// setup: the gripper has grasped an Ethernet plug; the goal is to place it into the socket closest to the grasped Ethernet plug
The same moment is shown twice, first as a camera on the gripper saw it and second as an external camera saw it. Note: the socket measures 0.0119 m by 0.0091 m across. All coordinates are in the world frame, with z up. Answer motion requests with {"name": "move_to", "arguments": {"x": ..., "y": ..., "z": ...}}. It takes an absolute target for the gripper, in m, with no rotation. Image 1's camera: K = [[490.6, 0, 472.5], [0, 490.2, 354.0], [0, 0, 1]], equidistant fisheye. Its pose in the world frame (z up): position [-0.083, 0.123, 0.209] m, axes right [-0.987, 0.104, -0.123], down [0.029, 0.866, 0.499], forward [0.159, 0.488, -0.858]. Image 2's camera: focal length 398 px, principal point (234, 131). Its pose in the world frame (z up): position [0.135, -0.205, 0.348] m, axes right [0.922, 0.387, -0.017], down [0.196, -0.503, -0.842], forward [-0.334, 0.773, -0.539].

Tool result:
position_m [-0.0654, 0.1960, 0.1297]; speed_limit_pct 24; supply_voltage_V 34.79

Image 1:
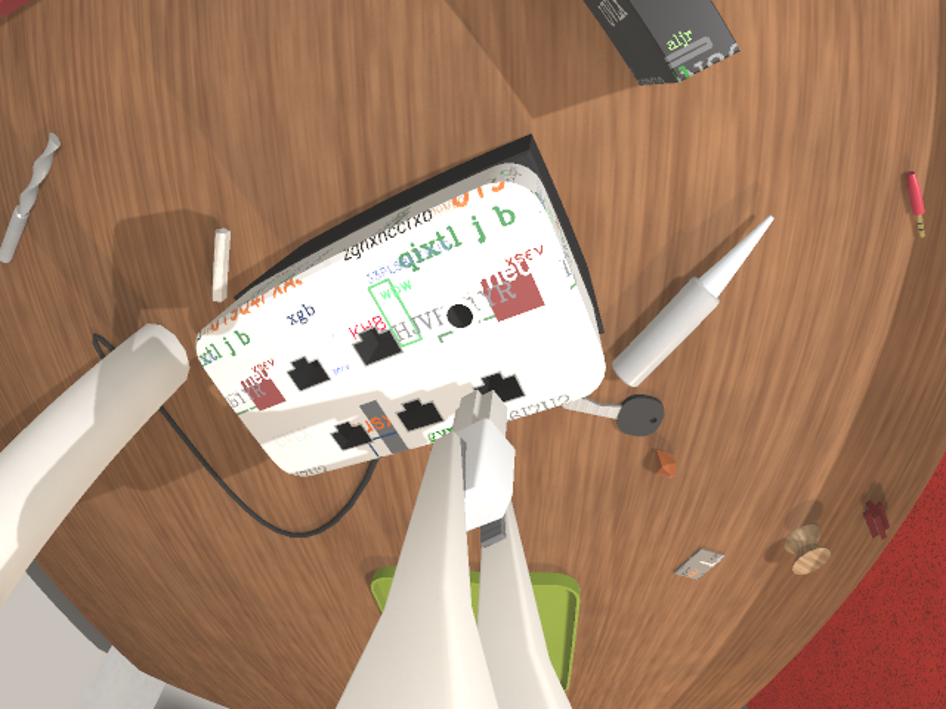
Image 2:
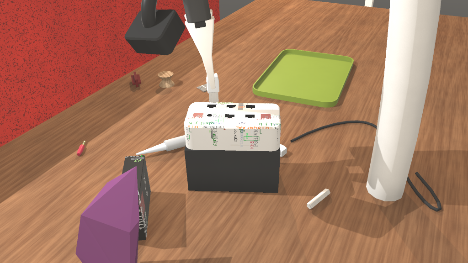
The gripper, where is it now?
[-0.0654, 0.1960, 0.1297]
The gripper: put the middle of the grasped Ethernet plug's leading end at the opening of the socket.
{"name": "move_to", "arguments": {"x": -0.0692, "y": 0.1965, "z": 0.1217}}
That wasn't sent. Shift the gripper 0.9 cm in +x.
{"name": "move_to", "arguments": {"x": -0.0564, "y": 0.1960, "z": 0.1297}}
